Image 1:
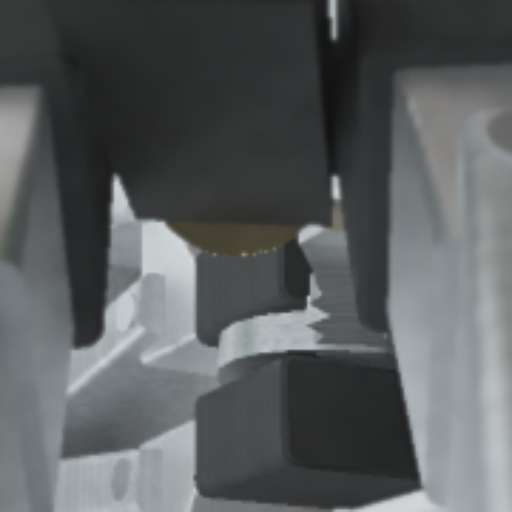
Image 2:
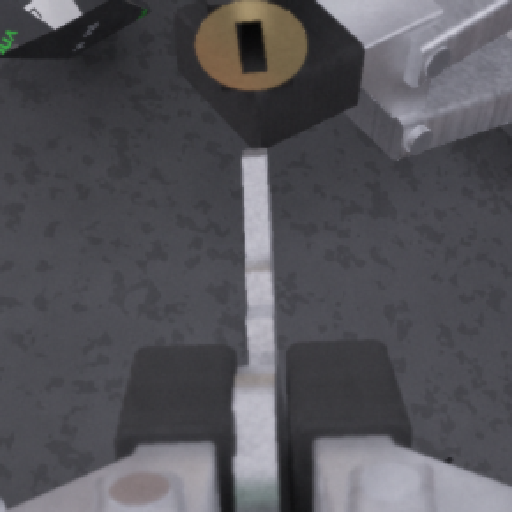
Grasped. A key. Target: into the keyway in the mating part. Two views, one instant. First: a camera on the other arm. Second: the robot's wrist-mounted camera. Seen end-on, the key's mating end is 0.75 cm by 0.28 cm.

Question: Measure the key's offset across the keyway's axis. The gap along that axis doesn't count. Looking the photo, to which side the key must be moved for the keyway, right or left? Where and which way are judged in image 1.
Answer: Left

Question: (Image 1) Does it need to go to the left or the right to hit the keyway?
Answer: left

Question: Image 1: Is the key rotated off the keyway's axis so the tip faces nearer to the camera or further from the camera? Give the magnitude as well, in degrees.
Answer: 0 degrees

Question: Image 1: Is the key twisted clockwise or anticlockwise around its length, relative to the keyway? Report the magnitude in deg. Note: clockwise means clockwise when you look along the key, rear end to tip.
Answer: 0 degrees
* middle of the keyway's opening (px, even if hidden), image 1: (238, 165)
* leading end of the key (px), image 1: (337, 214)
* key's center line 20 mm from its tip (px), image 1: (344, 293)
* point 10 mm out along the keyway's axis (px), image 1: (249, 215)
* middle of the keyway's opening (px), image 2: (251, 47)
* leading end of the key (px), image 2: (255, 155)
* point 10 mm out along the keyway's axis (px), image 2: (254, 111)
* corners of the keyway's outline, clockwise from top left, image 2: (234, 21), (261, 19), (267, 71), (242, 73)
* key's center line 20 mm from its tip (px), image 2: (260, 293)
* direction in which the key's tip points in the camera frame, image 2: [-0.06, -0.91, 0.41]
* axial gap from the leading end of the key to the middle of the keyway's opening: 10.5 mm
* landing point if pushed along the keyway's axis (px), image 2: (253, 90)
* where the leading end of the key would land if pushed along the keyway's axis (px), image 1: (333, 161)
